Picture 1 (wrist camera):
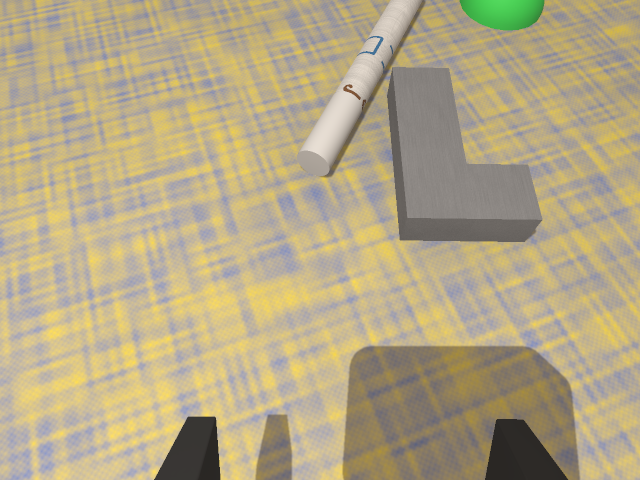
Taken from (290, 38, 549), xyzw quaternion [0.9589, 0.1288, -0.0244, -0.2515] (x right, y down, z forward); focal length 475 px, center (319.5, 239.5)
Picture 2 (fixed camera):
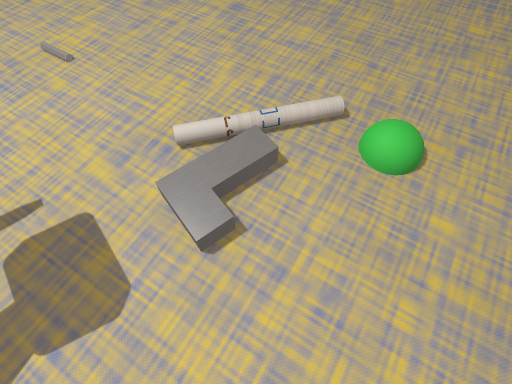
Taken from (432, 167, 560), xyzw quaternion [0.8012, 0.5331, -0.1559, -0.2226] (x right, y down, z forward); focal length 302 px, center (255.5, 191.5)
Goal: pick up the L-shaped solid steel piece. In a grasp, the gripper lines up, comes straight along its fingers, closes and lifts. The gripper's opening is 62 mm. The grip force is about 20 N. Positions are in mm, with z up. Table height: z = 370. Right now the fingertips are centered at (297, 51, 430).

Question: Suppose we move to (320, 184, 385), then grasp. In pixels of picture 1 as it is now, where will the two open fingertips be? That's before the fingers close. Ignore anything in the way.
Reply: (394, 158) and (535, 160)

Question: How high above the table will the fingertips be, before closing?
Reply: 15 mm

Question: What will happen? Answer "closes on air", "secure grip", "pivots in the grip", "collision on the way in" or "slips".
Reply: secure grip
